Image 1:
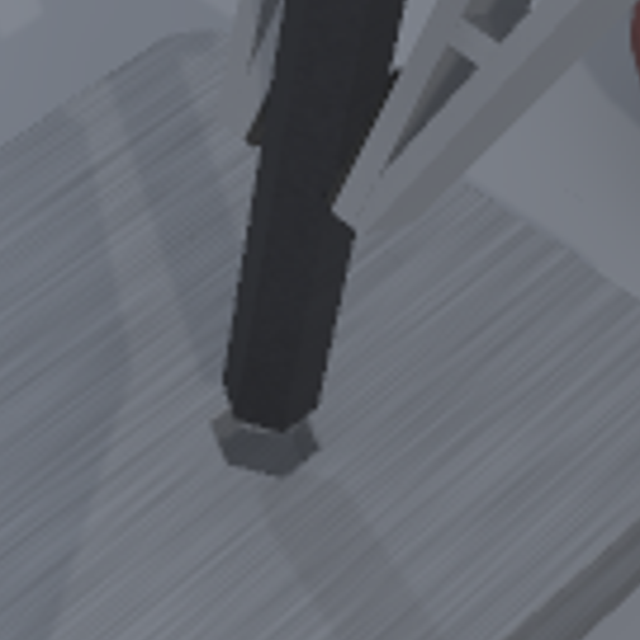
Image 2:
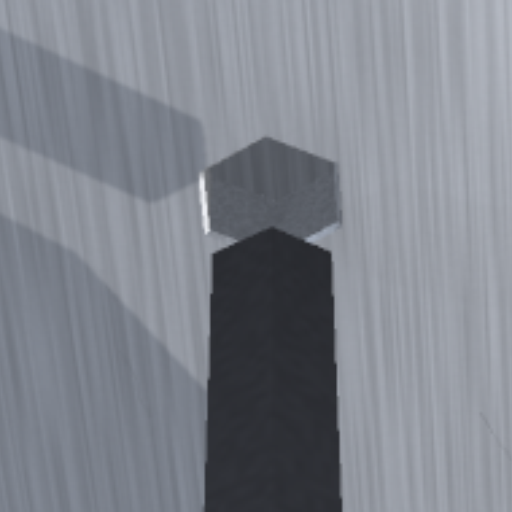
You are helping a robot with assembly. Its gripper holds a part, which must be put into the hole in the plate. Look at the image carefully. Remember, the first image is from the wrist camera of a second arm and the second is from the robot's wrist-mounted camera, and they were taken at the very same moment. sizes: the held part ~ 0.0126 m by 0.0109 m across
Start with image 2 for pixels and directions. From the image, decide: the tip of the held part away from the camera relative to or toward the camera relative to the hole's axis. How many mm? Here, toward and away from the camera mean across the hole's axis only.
1 mm away

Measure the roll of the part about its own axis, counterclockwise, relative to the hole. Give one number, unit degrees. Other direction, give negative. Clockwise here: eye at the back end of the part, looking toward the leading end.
-4

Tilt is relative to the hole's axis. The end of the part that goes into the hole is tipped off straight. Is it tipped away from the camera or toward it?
toward

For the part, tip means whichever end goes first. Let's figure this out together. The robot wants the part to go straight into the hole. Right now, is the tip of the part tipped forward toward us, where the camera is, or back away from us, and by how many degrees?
Forward toward us, 2 degrees.
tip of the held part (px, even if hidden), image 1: (269, 397)
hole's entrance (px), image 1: (265, 433)
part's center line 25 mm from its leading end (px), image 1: (292, 274)
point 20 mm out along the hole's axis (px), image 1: (287, 336)
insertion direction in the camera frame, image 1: [0.01, 0.64, 0.77]
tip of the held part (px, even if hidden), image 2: (271, 272)
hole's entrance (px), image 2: (271, 199)
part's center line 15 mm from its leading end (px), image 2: (272, 406)
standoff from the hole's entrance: 8 mm
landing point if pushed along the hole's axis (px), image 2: (272, 208)
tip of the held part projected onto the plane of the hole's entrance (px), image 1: (260, 437)

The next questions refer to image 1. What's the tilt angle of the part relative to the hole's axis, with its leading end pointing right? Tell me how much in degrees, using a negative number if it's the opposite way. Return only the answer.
1

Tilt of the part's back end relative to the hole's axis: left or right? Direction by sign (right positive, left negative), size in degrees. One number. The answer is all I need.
-1

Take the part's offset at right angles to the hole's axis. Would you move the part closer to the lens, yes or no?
No
